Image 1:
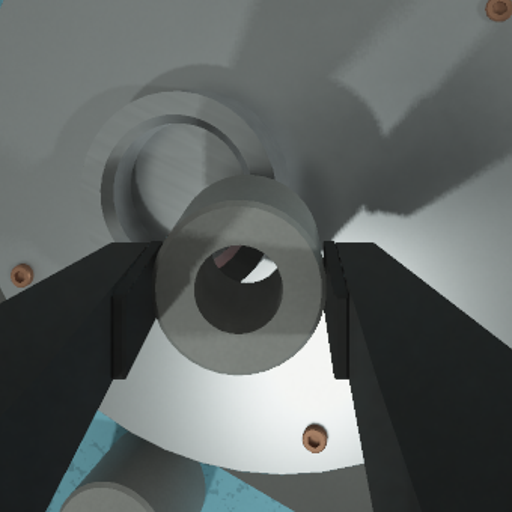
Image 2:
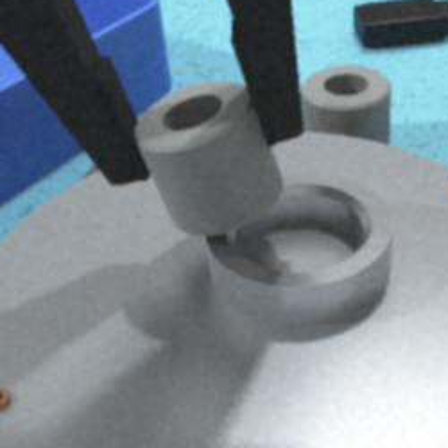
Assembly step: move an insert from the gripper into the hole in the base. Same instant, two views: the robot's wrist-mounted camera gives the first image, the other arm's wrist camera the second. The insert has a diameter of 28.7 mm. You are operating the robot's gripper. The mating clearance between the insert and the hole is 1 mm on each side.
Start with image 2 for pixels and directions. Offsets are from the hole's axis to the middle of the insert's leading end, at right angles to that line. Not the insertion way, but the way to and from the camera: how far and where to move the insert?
8.8 mm closer to the camera
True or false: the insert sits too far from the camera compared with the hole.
True
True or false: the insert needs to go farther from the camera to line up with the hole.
False
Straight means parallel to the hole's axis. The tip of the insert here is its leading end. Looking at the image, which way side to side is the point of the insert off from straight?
Right
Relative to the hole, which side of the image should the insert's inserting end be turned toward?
Left
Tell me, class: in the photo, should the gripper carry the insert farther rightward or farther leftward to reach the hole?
It should carry it farther rightward.
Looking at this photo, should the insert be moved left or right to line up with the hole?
It should be moved right.
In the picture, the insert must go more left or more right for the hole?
More right
